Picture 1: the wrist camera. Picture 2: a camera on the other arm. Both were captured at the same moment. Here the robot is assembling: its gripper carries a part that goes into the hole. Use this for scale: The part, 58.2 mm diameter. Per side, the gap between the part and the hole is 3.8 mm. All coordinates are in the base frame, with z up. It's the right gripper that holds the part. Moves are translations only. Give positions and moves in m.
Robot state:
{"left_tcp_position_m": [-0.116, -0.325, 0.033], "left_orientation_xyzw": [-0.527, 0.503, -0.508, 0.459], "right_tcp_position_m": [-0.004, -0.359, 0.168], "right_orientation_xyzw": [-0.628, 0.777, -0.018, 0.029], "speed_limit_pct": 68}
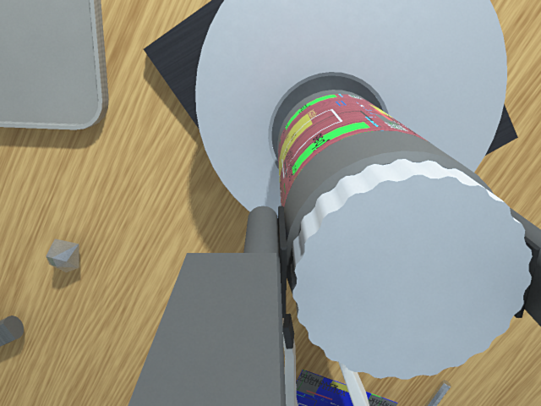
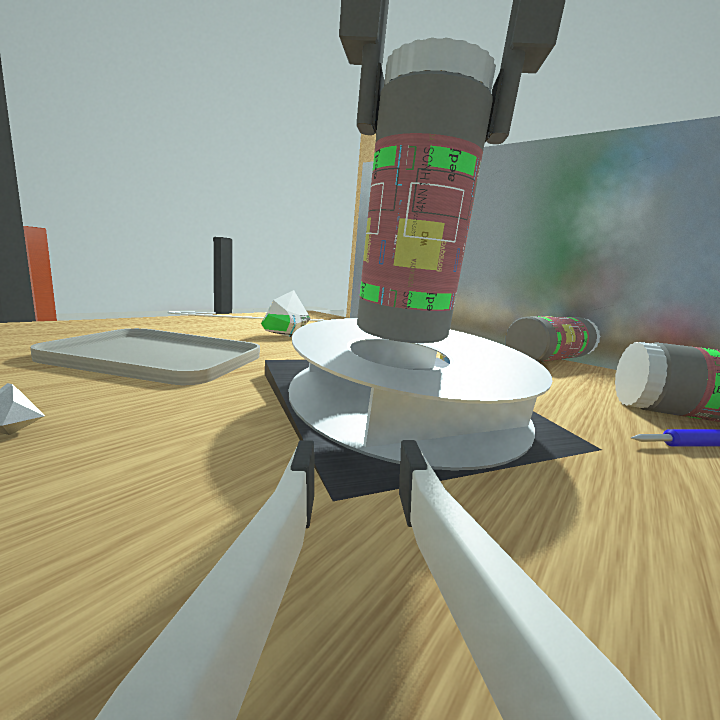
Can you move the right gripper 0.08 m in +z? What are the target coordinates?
[-0.004, -0.359, 0.248]
